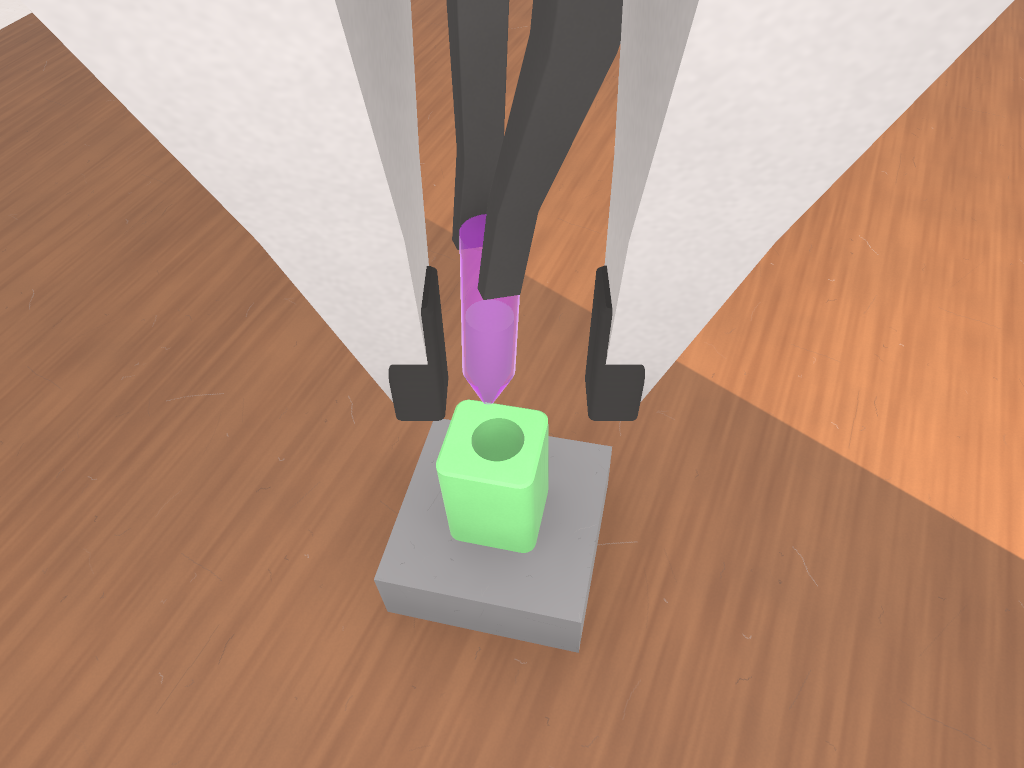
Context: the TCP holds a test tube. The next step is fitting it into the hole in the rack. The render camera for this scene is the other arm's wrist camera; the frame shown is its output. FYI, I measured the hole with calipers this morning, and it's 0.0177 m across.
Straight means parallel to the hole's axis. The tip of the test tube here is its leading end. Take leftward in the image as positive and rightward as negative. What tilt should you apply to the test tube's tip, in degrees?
-5°
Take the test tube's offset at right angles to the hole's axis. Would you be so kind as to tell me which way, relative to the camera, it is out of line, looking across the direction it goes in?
Away from the camera
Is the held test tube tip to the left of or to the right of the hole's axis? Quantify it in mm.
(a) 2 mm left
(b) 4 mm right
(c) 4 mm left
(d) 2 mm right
a
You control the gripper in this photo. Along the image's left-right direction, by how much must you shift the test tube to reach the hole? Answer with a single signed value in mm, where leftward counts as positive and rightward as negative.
-2 mm
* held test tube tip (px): [488, 399]
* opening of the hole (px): [497, 439]
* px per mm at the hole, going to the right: 3.0
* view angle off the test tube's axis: 40°
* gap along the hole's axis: 9 mm
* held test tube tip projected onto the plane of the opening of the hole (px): [489, 416]
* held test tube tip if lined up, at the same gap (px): [496, 423]
